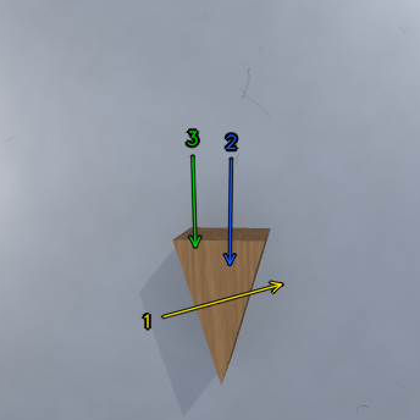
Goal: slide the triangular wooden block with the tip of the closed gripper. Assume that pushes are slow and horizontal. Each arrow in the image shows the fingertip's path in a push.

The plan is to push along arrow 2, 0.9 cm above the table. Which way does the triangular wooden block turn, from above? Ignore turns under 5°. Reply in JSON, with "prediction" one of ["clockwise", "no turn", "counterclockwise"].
{"prediction": "no turn"}
